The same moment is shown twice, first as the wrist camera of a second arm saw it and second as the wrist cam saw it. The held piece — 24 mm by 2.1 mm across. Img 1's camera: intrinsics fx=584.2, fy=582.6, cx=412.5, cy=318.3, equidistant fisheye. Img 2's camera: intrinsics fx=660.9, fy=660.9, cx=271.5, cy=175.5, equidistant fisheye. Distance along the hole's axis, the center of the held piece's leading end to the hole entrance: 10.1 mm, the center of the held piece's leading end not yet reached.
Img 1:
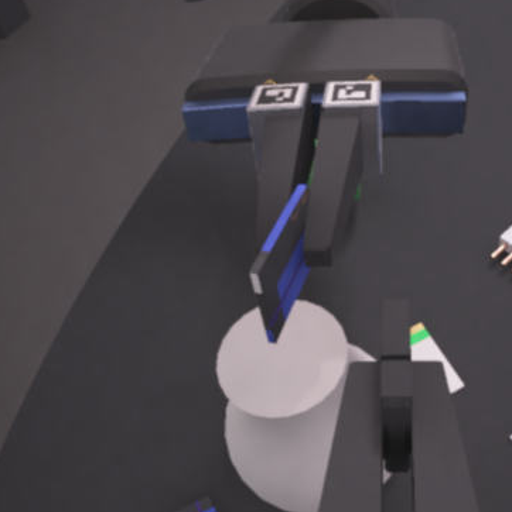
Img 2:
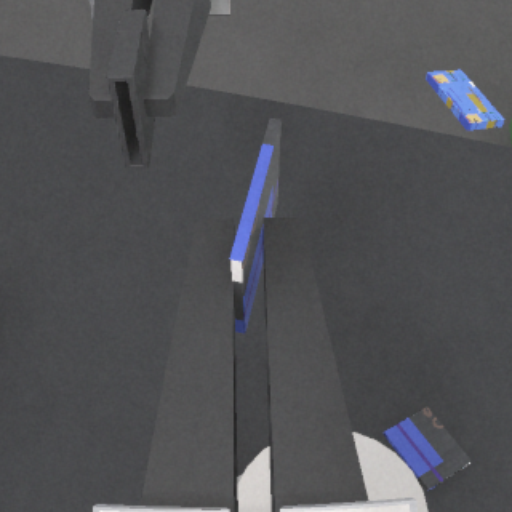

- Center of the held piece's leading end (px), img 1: (263, 310)
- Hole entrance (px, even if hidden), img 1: (395, 343)
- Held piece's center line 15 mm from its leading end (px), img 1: (285, 265)
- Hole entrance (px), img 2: (128, 126)
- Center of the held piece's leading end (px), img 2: (274, 162)
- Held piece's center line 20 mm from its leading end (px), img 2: (253, 243)
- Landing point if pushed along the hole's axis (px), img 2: (272, 125)
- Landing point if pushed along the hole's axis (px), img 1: (256, 345)
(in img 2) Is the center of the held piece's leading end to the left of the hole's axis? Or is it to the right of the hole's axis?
Right
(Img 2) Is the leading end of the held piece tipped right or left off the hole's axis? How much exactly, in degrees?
Right, 13°
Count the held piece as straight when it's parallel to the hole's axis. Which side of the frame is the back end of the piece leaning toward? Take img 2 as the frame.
Left
